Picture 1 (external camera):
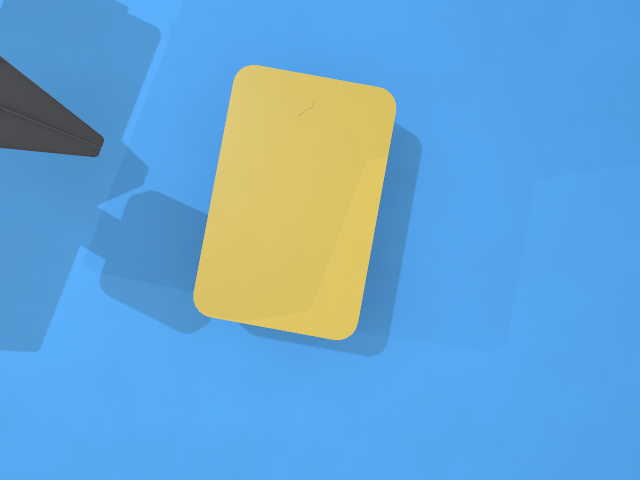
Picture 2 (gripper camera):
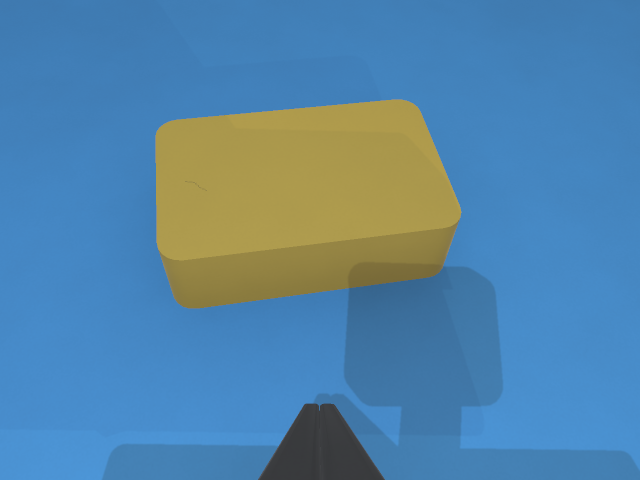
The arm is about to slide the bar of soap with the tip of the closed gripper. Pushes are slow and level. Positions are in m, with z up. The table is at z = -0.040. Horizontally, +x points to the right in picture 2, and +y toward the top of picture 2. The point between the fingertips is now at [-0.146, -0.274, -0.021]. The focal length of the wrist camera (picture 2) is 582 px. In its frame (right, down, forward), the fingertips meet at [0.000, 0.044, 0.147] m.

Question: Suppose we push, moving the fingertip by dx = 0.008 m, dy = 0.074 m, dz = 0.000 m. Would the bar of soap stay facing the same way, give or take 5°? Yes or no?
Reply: No

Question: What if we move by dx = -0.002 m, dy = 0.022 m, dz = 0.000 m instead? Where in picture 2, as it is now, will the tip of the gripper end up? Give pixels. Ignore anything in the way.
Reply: [313, 335]
